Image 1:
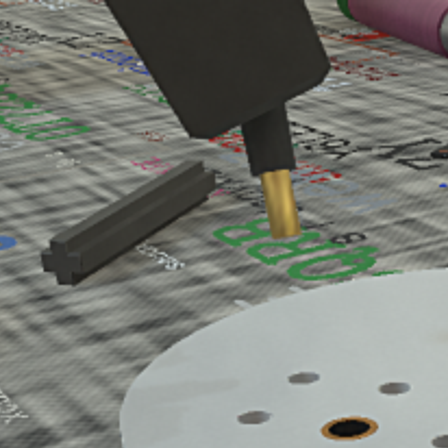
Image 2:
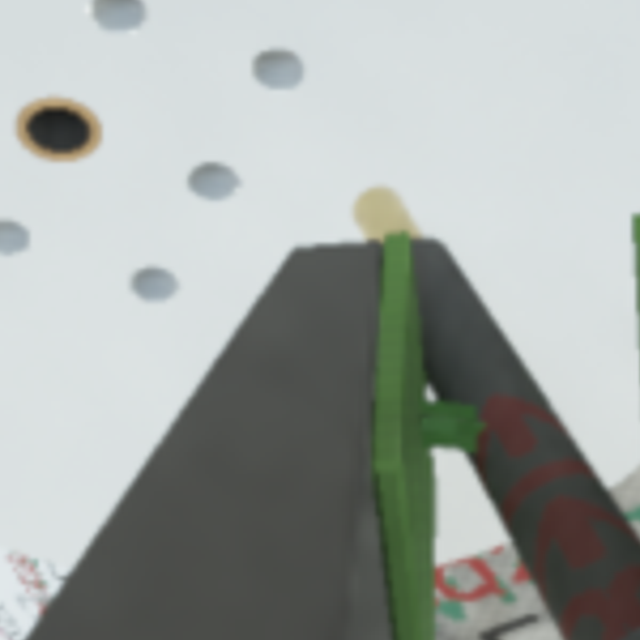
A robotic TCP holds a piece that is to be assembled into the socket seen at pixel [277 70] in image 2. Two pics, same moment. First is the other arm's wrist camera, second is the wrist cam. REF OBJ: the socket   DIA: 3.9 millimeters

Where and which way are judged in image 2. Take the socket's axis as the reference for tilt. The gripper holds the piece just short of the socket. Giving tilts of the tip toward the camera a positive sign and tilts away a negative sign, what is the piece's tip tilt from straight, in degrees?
-7°
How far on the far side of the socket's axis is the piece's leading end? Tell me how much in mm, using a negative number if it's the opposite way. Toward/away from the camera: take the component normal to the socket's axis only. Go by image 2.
-0.8
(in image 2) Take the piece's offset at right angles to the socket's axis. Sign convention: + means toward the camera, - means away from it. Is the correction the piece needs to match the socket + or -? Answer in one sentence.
The correction is -.
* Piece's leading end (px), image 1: [287, 237]
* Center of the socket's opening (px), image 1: [304, 377]
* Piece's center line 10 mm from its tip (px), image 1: [270, 152]
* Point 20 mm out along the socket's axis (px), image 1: [284, 216]
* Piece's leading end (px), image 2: [375, 206]
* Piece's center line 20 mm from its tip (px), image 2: [480, 383]
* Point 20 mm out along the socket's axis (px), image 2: [271, 257]
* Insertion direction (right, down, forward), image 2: [-0.09, -0.72, 0.69]
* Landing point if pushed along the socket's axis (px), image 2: [373, 64]
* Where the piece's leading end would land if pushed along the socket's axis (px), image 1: [301, 357]
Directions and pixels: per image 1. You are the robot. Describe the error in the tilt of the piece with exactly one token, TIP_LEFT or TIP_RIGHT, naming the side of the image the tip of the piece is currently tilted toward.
TIP_RIGHT
